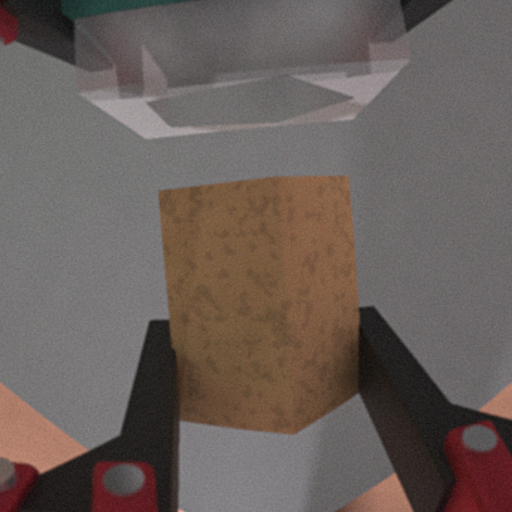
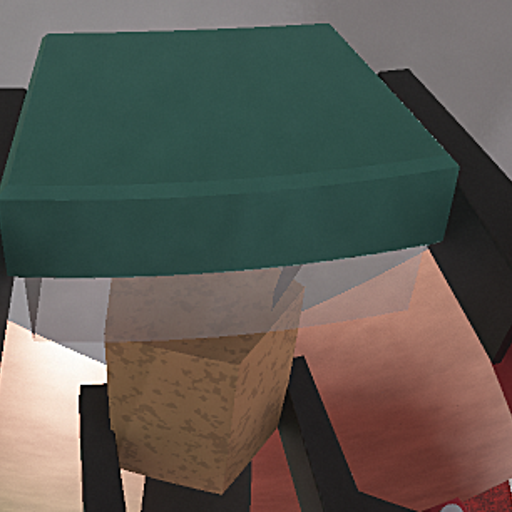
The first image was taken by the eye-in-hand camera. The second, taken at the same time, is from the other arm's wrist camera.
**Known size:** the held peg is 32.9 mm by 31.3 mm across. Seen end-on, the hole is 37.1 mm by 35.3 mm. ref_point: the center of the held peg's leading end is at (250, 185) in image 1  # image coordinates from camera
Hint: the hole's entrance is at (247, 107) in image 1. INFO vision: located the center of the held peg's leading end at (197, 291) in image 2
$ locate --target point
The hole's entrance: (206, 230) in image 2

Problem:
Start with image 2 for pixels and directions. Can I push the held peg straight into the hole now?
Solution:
No. Turn the held peg 5° clockwise, as seen from its tail end. Then guide it straight in.
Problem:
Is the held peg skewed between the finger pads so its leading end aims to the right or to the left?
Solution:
left
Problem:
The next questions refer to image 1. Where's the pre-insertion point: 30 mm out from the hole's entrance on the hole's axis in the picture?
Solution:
(262, 277)
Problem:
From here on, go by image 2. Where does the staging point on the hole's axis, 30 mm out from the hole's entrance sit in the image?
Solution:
(199, 360)
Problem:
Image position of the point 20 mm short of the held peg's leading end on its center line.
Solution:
(194, 368)
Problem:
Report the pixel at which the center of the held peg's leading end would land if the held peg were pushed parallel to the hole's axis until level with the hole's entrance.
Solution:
(200, 225)
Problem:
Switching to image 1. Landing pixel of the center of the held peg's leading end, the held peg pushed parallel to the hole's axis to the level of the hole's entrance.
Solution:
(243, 108)
